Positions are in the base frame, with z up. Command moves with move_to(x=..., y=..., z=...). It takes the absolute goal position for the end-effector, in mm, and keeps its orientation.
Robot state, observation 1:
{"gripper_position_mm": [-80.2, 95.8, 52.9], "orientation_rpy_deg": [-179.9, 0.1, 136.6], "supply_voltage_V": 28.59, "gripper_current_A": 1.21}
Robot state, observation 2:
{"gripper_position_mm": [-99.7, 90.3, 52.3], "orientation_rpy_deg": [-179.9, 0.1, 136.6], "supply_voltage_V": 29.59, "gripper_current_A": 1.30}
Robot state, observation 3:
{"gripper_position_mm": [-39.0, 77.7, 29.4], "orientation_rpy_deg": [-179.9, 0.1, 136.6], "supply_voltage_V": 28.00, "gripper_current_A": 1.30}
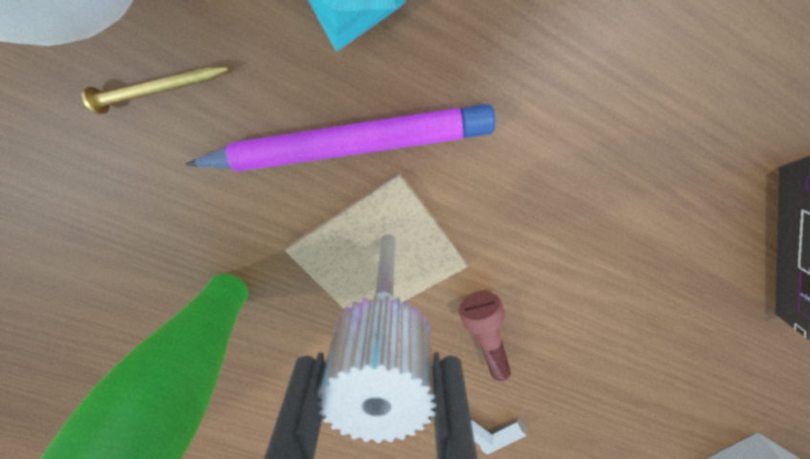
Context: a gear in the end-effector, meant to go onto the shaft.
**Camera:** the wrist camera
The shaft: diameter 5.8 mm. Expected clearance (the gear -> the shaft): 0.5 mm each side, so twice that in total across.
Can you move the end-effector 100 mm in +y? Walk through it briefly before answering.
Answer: Now at [-39.0, 77.7, 29.4]
Move by [0.0, 100.0, 0.0]
x: -39.0 + 0.0 = -39.0
y: 77.7 + 100.0 = 177.7
z: 29.4 + 0.0 = 29.4
Answer: move_to(x=-39.0, y=177.7, z=29.4)
